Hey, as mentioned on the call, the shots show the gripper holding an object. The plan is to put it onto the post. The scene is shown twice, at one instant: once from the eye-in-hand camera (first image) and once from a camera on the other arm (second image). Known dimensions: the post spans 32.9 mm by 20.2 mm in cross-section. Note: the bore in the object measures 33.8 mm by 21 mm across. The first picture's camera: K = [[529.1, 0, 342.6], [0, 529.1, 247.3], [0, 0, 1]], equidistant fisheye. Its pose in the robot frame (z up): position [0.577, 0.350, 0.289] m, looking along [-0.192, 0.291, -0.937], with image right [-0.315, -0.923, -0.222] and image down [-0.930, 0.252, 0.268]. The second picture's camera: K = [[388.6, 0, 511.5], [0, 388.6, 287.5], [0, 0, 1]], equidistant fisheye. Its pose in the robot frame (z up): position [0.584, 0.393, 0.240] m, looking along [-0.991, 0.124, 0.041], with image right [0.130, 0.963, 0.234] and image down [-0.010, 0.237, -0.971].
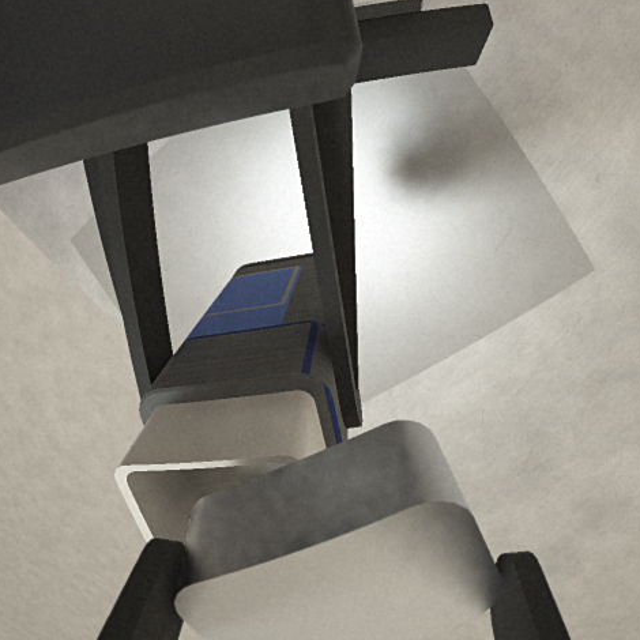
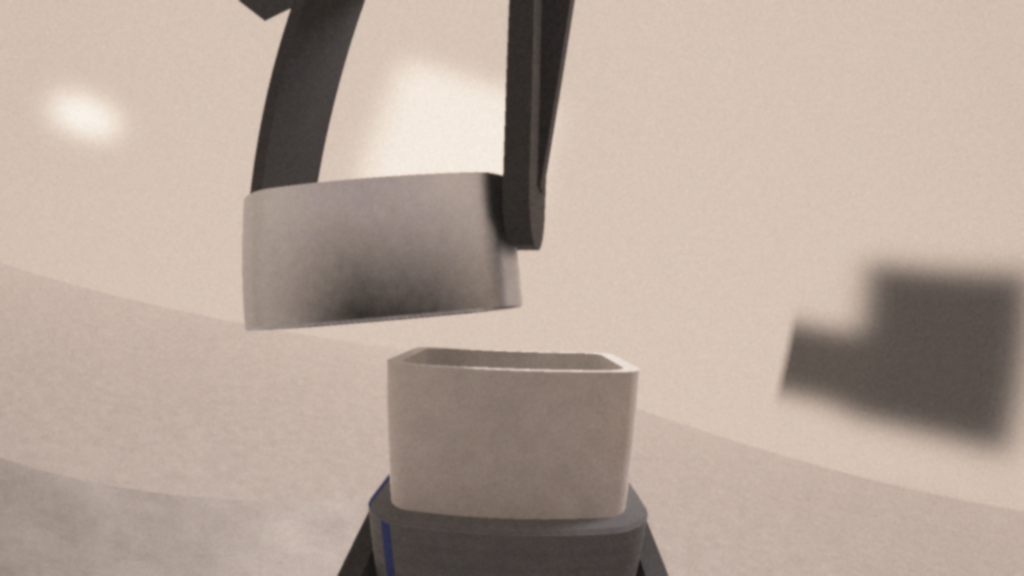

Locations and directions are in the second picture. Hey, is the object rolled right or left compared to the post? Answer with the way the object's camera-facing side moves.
Right

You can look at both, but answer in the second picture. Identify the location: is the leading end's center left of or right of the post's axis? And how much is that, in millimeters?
Left, 19.1 mm

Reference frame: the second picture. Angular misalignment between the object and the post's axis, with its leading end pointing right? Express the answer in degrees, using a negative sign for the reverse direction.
+7

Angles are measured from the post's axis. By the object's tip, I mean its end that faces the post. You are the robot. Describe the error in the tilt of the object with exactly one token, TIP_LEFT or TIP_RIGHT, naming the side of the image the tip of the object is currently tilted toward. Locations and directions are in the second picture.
TIP_RIGHT

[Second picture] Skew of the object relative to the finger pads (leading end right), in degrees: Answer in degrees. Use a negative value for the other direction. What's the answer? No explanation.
+8

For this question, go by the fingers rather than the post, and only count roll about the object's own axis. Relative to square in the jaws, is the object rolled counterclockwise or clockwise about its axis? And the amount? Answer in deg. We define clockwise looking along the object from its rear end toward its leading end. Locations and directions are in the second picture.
Counterclockwise, 26°

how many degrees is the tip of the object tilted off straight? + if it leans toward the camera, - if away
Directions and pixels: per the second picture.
+2°

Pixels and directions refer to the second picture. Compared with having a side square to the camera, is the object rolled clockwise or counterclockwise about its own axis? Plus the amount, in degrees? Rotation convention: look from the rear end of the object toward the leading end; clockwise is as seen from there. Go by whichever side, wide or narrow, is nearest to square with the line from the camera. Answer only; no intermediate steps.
Clockwise, 5°

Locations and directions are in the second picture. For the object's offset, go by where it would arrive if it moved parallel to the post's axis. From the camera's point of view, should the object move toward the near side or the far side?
Toward the near side.

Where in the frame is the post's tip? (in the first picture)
(217, 509)

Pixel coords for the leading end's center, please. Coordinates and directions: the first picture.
(331, 520)

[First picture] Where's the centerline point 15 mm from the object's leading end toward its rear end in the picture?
(342, 594)

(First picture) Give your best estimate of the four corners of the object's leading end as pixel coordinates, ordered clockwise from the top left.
(175, 504), (420, 405), (474, 521), (261, 602)

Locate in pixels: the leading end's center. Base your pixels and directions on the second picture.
(385, 320)

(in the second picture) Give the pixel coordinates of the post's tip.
(513, 358)

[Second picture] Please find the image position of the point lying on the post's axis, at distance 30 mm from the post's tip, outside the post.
(520, 158)

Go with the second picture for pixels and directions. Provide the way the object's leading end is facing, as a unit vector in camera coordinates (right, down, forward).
[0.10, 0.99, -0.06]

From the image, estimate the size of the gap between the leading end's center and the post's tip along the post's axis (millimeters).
4.7 mm

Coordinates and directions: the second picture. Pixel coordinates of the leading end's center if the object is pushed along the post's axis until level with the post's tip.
(384, 351)

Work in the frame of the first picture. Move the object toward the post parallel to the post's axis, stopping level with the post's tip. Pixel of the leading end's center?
(332, 500)

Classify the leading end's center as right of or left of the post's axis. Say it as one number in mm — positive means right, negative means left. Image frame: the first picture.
+17.8

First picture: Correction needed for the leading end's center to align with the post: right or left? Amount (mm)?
Left, 17.8 mm
